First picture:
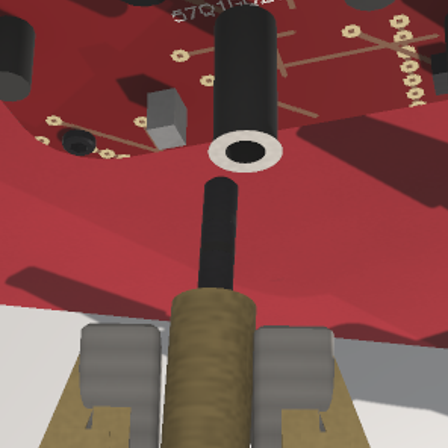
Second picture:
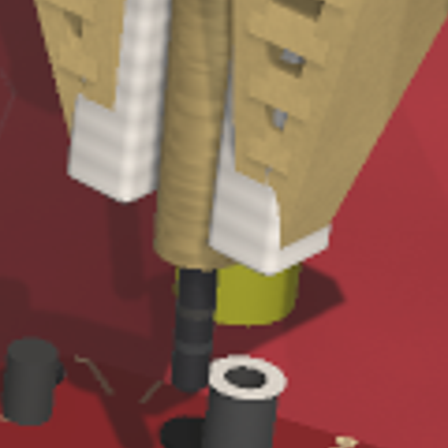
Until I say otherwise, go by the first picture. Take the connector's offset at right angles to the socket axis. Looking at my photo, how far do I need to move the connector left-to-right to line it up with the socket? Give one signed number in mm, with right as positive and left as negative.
+2.4 mm
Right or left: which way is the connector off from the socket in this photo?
It's off to the left.
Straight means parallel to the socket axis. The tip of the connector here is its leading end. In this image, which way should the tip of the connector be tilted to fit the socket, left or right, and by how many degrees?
Left, 2.6 degrees
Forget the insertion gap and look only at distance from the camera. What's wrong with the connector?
Too far from the camera.
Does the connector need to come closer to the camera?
Yes.
